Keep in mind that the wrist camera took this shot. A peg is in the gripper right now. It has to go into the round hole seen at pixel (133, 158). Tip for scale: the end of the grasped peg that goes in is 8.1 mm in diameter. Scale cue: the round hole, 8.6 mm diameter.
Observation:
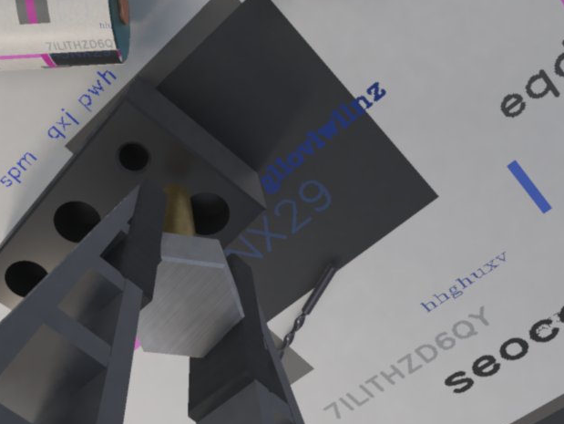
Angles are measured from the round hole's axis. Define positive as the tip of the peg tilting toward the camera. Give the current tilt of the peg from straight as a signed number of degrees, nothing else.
-6

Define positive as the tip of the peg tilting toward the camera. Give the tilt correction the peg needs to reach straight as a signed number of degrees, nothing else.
6

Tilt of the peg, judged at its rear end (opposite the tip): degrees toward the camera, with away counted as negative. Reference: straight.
6°

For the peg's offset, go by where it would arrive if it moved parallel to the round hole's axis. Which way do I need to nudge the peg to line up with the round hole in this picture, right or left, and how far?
Left, 14 mm

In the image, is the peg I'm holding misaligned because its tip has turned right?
No

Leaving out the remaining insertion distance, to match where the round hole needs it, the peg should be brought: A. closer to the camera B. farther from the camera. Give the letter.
A

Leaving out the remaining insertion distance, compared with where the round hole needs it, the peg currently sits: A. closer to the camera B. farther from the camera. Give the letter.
B
